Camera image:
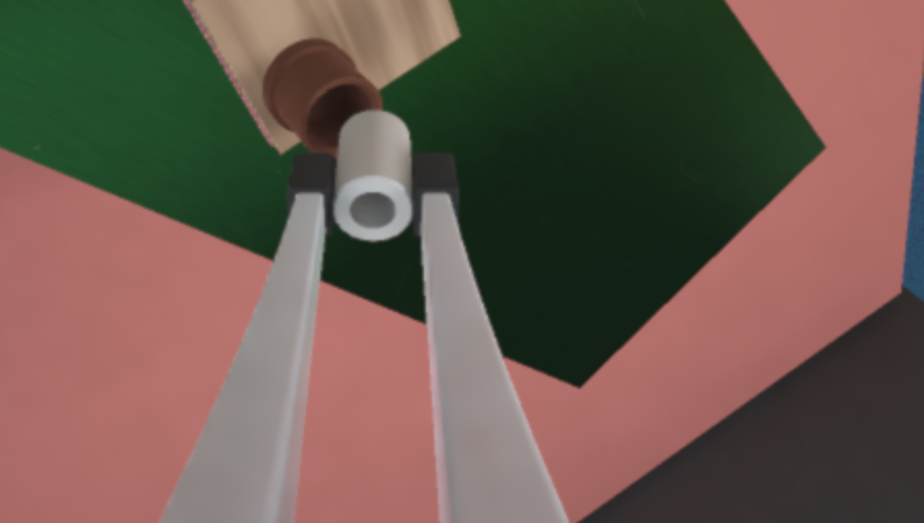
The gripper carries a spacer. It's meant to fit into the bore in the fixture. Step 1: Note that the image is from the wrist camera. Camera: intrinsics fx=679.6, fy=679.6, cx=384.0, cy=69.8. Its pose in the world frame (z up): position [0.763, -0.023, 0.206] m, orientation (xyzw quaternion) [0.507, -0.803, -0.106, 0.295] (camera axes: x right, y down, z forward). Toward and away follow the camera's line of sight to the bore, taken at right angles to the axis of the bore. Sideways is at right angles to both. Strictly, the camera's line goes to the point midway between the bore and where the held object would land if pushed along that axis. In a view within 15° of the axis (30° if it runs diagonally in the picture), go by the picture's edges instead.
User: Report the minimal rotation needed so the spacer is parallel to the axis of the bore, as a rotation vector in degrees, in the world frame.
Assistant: [28, -10, -2]
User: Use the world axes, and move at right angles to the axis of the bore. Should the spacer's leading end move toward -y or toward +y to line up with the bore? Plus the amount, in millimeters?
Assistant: 2.4 mm +y
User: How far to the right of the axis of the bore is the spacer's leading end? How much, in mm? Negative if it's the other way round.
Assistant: 2.1
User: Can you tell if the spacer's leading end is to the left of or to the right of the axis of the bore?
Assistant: right
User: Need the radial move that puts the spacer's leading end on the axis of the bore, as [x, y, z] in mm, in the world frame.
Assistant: [0.8, 2.4, 0.4]
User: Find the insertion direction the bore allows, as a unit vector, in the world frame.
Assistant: [0.00, 0.15, -0.99]
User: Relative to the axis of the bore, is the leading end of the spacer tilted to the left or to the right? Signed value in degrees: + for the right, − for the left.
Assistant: 24
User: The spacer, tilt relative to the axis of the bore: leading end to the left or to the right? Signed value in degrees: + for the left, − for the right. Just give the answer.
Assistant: -24
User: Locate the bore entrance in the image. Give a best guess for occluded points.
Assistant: (342, 118)
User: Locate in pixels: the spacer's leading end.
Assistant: (374, 140)
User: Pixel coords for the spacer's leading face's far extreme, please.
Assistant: (393, 164)
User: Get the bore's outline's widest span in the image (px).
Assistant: 71
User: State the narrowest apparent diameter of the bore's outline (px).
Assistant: 55
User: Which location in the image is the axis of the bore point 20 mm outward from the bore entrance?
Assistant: (374, 150)
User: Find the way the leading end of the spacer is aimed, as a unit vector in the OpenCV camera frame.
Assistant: [0.00, -0.46, 0.89]
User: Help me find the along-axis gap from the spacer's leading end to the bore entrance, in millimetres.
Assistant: 15.5
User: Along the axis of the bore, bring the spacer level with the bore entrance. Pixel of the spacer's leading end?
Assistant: (350, 116)
